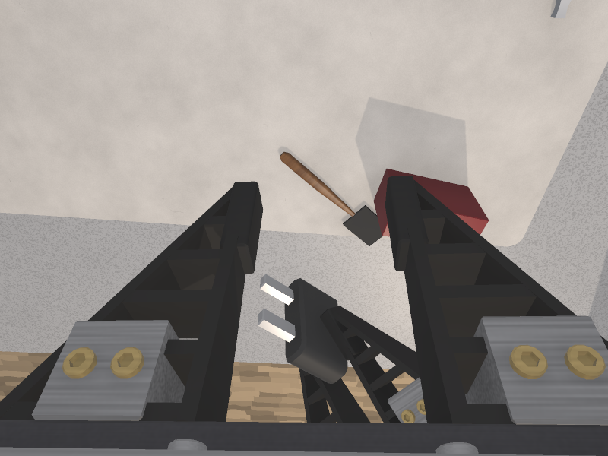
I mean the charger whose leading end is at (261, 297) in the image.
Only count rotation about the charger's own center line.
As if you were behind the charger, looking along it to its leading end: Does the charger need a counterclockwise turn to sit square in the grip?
yes
